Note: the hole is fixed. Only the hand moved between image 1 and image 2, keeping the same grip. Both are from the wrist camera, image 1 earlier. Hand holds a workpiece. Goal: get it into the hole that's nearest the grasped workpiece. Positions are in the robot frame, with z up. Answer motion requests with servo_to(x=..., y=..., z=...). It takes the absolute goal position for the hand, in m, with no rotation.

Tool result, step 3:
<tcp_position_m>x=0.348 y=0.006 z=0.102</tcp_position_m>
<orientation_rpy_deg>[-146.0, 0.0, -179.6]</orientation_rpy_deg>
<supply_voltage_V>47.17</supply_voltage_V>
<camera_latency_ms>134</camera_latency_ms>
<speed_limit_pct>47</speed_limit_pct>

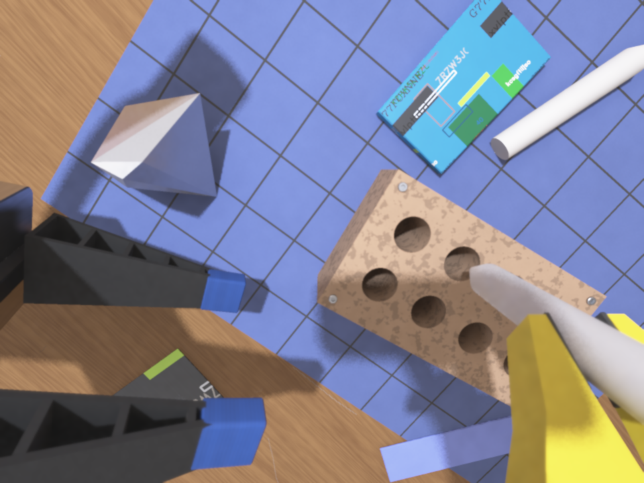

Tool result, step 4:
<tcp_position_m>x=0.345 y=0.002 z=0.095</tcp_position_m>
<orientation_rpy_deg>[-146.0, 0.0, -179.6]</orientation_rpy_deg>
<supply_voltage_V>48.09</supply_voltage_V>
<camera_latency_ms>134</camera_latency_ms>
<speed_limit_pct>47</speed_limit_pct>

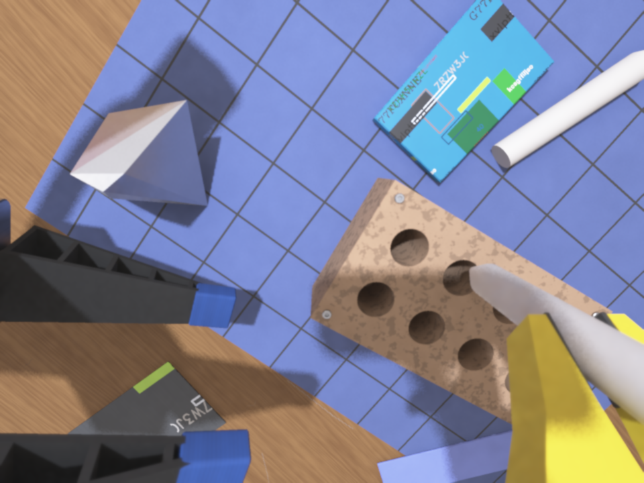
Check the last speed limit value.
47%
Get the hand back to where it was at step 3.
servo_to(x=0.348, y=0.006, z=0.102)
